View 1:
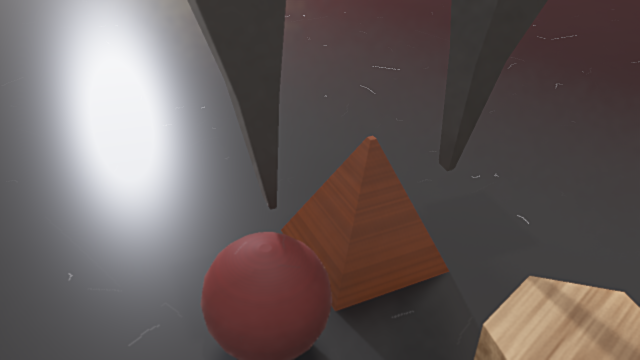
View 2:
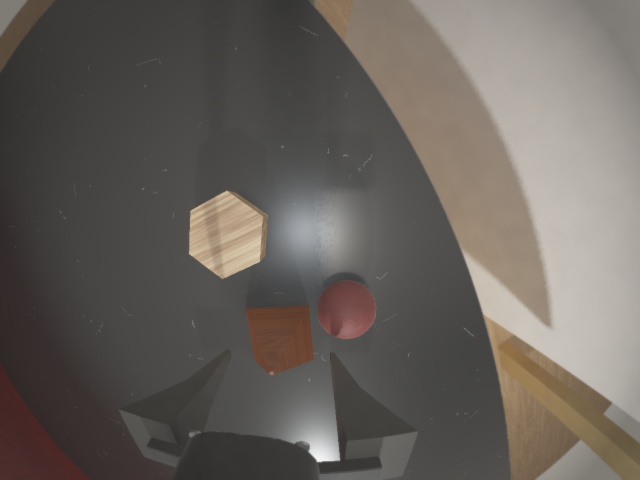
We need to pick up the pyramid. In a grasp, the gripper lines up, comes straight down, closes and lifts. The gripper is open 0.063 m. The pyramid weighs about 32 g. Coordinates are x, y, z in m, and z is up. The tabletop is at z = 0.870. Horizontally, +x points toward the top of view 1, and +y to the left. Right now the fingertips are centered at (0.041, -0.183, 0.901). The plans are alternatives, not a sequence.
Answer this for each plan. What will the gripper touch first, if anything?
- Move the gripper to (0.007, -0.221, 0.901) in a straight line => Nothing
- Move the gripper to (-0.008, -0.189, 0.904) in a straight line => The ball
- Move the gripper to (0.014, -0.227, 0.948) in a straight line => Nothing
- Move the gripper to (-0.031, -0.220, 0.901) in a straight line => The ball
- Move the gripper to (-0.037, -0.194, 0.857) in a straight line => The ball
